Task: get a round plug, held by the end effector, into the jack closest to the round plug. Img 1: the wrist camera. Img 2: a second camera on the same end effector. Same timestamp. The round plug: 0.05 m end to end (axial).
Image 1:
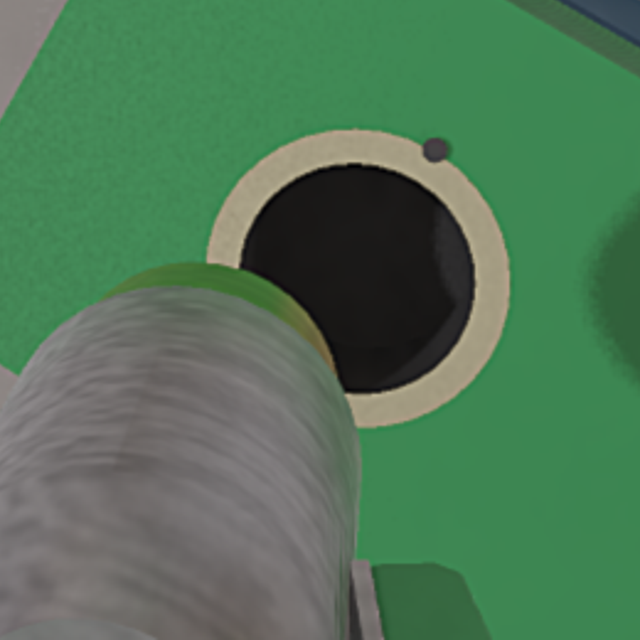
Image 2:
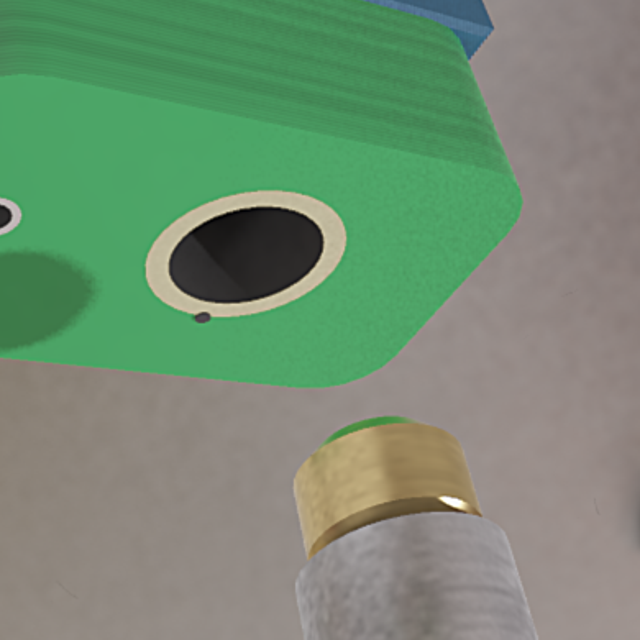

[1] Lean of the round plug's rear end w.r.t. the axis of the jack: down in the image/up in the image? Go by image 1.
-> Down

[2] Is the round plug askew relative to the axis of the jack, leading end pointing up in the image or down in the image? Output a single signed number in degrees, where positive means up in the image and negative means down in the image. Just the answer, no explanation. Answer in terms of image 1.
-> 3

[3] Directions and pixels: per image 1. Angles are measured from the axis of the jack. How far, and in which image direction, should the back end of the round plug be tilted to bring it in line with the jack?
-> 2° to the left

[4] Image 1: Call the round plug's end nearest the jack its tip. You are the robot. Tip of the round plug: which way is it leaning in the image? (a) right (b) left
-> b

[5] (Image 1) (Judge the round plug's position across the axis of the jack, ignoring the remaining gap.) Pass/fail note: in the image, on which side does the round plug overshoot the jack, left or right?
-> Left

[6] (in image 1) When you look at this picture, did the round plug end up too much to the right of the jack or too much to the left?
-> left
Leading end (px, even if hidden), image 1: (203, 382)
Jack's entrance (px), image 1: (355, 279)
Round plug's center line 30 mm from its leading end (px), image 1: (146, 573)
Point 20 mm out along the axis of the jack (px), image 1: (337, 346)
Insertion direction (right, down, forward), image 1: [0.18, -0.09, 0.98]
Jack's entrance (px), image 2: (246, 256)
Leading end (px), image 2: (373, 450)
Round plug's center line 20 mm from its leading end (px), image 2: (416, 625)
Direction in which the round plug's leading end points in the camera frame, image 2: [-0.19, -0.73, 0.65]
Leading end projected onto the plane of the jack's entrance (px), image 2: (315, 241)
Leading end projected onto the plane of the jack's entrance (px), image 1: (252, 281)
